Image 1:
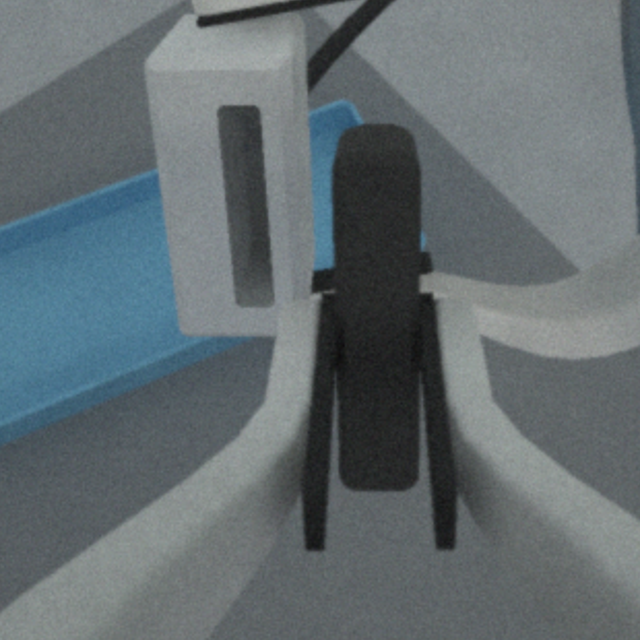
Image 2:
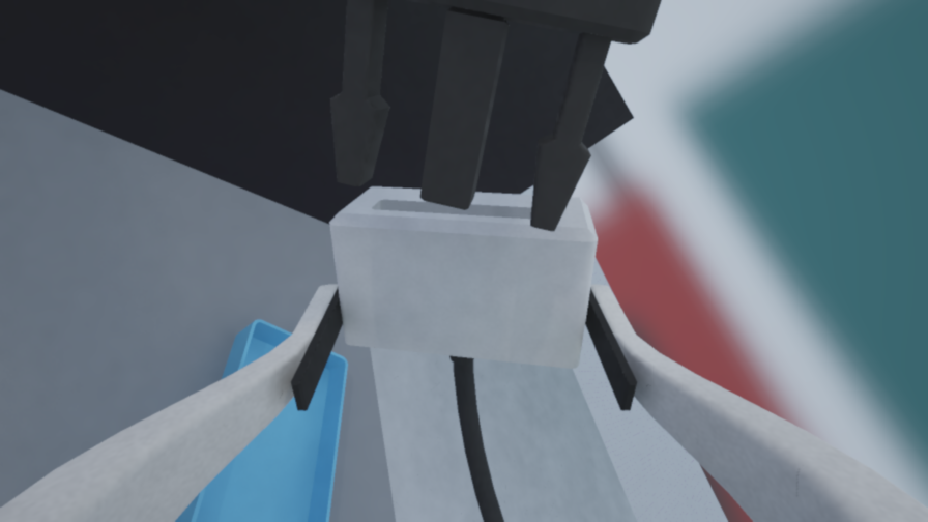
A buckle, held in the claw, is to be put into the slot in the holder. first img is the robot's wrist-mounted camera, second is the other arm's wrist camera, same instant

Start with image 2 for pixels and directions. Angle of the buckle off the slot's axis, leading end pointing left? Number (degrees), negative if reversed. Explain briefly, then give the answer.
Leading end at (447, 200)
20 mm back along its center line: (475, 37)
If it were straight, that would be at (446, 34)
The difference has a component of 29.9 px right
At about 8.62 px/mm, that's 29.9 / 8.62 = 3.5 mm
Its tail end leans asin(3.5 / 20) = 10° that way, so its leading end points left
=> 10
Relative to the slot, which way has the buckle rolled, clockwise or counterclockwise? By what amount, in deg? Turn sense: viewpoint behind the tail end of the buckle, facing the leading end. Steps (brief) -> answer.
Across its leading end, its midline runs from (343, 176) to (554, 224)
Matched to the slot, that would run from (343, 176) to (554, 224)
So it's rolled about 0°
=> 0°
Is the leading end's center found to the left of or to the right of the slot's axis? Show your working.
Leading end at (447, 200), slot at (463, 209)
Gap along the axis ≈ 7.8 mm
Pushed straight in, it lands at (448, 252)
Its miss has a component of 14.9 px left
Scale that way ≈ 6.12 px/mm
Offset = 14.9 / 6.12 = 2.4 mm
=> left
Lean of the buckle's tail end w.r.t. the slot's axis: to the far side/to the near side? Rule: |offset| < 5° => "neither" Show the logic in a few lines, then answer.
If it were straight, the buckle would be seen about 73° from end-on
It's seen about 71° from end-on
Its tail end leans 73 - 71 = 2° to the near side, so its leading end points to the far side
=> neither
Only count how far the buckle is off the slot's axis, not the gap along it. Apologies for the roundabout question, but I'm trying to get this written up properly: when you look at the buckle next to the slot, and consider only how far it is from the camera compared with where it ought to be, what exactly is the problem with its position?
It's too close to the camera
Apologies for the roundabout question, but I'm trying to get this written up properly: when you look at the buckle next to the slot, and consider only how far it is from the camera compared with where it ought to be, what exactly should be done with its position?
Move it farther from the camera
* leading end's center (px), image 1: (377, 227)
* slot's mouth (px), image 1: (247, 212)
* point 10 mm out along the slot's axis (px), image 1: (238, 242)
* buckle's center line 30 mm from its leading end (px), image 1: (377, 303)
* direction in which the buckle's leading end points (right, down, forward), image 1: [0.01, -0.30, 0.95]
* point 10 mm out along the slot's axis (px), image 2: (463, 154)
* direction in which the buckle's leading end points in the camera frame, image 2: [-0.18, 0.88, 0.44]
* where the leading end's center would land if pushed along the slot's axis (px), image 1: (377, 204)
